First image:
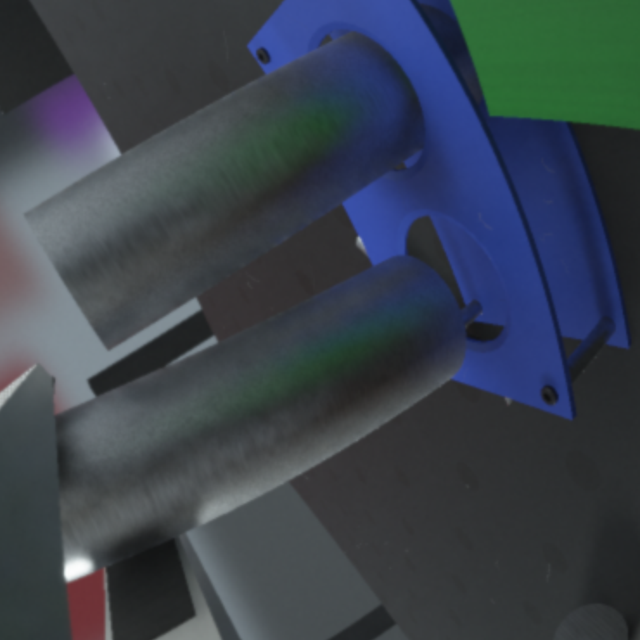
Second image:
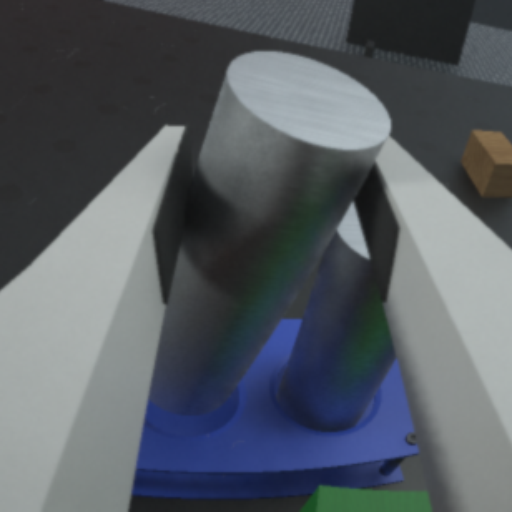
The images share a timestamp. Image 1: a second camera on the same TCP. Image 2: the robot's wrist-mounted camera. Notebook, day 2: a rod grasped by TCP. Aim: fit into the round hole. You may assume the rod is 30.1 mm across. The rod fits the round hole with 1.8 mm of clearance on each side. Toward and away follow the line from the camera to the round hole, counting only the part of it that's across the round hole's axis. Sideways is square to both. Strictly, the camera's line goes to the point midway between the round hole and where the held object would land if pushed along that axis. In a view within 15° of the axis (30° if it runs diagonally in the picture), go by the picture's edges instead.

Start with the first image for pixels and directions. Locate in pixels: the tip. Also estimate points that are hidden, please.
(417, 319)
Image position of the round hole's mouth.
(450, 283)
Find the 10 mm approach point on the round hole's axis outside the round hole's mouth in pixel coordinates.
(423, 306)
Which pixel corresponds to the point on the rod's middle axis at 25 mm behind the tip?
(333, 368)
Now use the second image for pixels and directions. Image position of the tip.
(184, 371)
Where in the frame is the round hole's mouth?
(186, 390)
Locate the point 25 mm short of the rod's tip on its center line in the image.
(204, 332)
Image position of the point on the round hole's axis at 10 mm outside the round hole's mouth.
(188, 375)
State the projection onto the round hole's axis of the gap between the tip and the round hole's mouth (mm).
13.5
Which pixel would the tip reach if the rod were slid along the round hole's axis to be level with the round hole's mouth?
(182, 392)
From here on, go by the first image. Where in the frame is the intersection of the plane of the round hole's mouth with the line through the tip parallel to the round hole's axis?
(455, 288)
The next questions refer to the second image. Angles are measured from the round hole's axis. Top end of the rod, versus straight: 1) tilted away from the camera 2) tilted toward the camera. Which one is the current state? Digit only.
2
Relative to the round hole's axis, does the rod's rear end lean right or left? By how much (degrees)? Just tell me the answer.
9° right
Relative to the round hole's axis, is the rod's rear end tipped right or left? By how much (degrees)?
9° right
